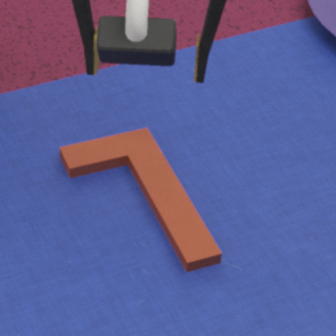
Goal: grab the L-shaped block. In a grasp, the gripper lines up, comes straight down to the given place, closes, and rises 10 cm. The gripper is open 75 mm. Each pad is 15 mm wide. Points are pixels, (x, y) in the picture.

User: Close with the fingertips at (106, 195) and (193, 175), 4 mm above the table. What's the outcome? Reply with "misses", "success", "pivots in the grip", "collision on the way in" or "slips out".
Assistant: success
